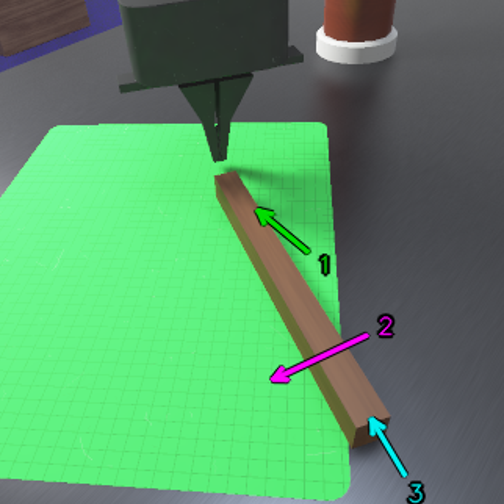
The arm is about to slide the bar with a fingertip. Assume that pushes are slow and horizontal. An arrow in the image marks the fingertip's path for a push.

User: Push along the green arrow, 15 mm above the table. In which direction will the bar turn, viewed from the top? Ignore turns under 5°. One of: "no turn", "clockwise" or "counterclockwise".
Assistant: no turn
